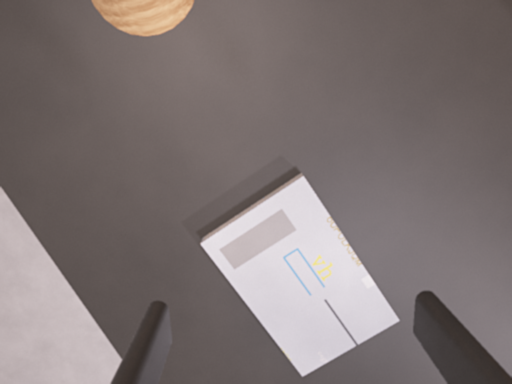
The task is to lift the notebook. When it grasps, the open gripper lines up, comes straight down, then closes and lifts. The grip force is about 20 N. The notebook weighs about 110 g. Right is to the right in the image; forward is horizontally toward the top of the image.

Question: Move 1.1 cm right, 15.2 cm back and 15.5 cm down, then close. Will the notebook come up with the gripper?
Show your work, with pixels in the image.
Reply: Open fingertips: [234, 378] and [329, 375]
Their height above the table: 0.7 cm
Way in: clear.
The fingers overlap it by 0.5 cm from their tips.
They only catch its edge, so the first finger pushes it aside.
Answer: No.
